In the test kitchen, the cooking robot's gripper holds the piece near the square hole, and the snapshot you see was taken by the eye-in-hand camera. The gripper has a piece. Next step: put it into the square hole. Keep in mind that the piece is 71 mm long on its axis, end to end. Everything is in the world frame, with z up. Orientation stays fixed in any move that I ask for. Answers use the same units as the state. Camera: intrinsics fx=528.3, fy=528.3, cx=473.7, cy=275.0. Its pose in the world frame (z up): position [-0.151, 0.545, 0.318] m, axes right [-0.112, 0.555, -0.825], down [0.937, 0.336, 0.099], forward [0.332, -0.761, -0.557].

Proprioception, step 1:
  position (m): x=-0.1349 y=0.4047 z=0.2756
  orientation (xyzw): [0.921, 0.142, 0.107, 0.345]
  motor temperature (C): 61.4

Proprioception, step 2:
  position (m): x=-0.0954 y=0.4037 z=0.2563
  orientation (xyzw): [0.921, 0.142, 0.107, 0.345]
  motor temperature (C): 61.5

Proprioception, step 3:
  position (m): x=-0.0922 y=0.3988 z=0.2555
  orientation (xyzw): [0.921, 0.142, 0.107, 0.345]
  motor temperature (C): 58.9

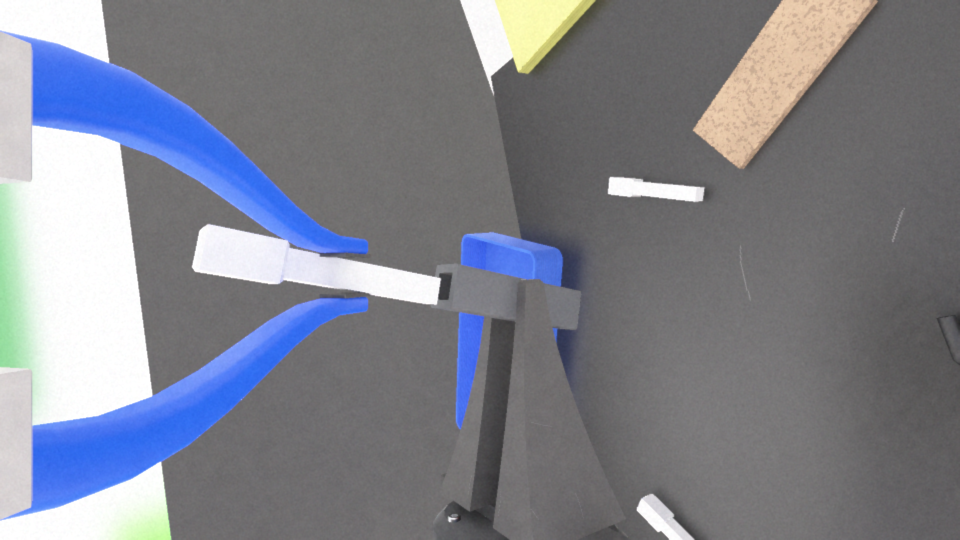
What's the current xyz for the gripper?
x=-0.0922 y=0.3988 z=0.2555
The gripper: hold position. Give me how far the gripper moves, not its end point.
x=0.0000 y=0.0000 z=0.0000
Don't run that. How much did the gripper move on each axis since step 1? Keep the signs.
x=0.0427 y=-0.0059 z=-0.0201
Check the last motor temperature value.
58.9 C
